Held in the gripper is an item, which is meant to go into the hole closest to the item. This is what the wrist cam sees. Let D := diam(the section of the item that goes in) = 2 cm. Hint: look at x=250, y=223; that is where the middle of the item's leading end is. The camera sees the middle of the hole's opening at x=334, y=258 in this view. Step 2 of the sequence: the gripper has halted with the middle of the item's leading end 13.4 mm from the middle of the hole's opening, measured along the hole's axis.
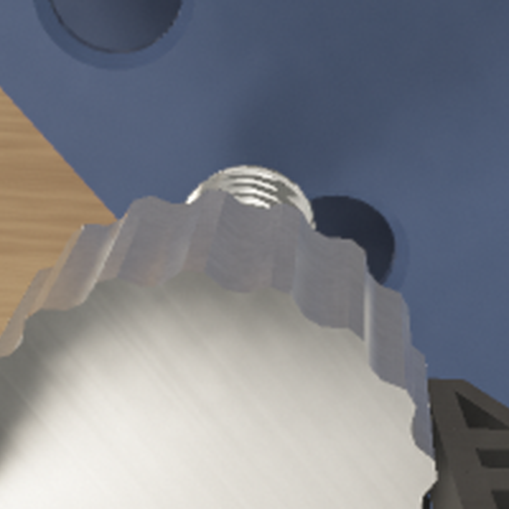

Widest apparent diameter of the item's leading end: 121 px
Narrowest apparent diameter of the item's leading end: 108 px
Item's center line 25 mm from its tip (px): x=231, y=307
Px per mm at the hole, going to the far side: 5.4
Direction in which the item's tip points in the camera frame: [0.10, -0.32, 0.94]
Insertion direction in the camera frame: [0.01, -0.33, 0.94]
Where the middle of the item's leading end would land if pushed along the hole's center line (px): x=250, y=186
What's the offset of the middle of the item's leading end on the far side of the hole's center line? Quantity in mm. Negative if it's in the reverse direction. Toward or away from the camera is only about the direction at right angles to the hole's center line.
-13.8
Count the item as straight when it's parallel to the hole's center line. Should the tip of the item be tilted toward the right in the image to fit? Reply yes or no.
no
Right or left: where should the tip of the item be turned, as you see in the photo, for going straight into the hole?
left
